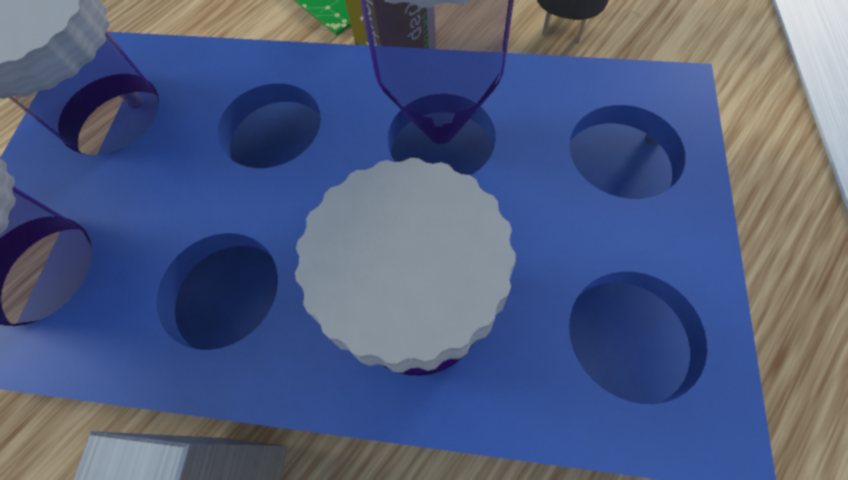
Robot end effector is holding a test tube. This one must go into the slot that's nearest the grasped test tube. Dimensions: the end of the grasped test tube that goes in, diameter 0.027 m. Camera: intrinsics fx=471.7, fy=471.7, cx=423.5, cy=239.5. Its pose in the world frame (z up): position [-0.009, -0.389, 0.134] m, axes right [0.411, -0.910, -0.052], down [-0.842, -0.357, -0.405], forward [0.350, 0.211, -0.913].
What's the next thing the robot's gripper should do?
It's lined up and straight, so slide it straight in.

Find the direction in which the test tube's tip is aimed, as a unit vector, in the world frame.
[0.01, 0.00, -1.00]

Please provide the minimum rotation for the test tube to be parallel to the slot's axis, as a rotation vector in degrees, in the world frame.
[0, 0, 0]
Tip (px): [441, 133]
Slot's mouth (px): [441, 136]
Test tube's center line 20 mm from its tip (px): [439, 76]
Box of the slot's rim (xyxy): [387, 93, 495, 182]
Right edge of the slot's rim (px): [495, 134]
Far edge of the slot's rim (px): [440, 93]
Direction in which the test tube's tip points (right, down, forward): [0.05, 0.40, 0.92]
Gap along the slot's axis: 1.5 mm
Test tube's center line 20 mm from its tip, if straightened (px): [439, 76]
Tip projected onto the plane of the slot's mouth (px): [441, 136]
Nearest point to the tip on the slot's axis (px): [441, 132]
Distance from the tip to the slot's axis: 0.1 mm
